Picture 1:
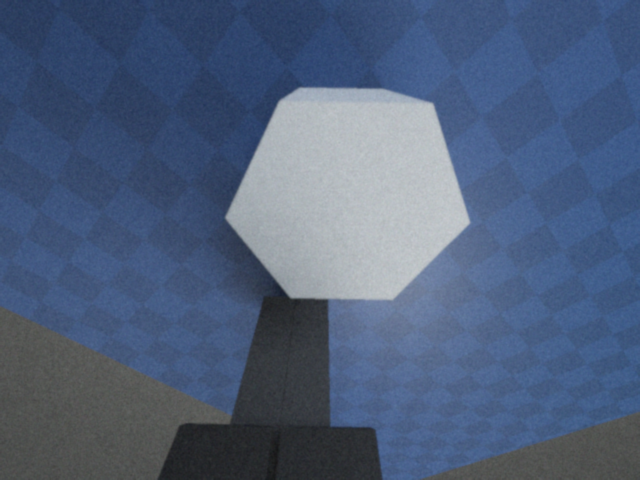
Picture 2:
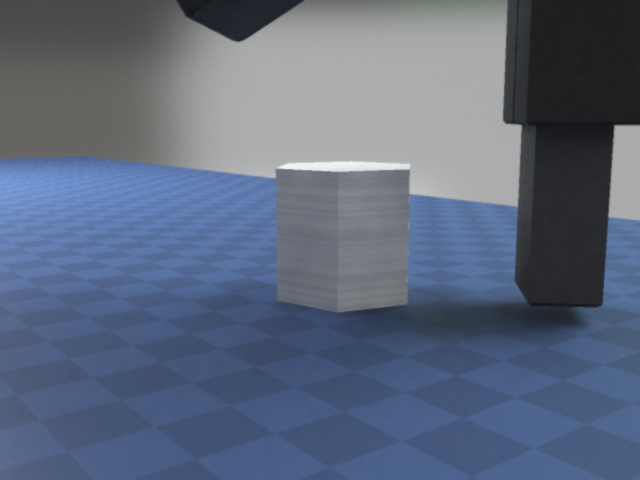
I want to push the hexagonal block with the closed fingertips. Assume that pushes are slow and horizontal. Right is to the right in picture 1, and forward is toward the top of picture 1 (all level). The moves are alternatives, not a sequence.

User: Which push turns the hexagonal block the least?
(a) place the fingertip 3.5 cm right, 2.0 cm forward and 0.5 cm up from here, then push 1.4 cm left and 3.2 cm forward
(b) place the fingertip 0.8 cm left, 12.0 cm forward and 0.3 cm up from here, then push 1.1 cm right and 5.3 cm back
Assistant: (a)

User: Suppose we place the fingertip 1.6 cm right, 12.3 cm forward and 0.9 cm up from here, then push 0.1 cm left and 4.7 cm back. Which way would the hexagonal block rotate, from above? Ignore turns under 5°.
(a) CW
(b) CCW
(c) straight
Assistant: c

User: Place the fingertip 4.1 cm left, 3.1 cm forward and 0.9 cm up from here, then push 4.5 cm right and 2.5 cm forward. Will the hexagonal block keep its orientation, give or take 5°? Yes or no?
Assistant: Yes
